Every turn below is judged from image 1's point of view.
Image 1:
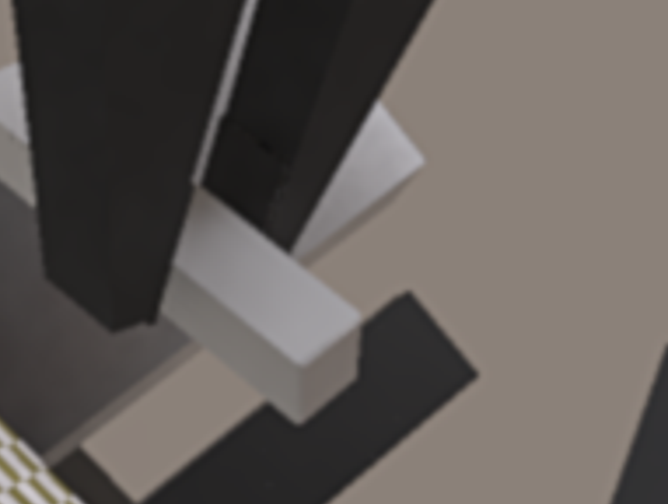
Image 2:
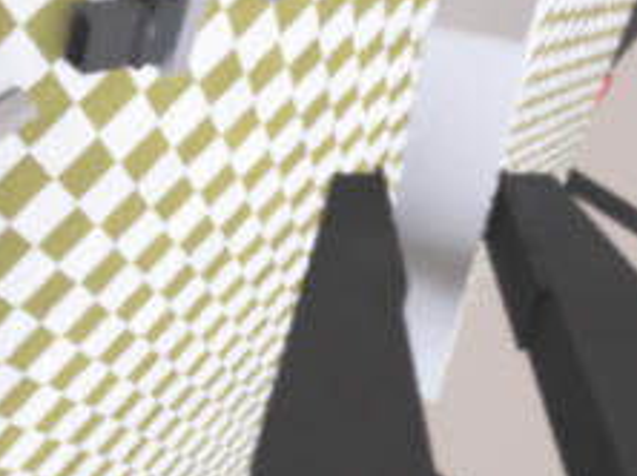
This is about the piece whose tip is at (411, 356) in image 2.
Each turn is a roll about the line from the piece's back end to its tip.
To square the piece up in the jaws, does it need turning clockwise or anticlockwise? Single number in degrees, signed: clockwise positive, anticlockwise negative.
23

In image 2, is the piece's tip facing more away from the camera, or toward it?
Away

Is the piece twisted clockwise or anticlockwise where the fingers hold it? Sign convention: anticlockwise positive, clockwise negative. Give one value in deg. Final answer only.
23
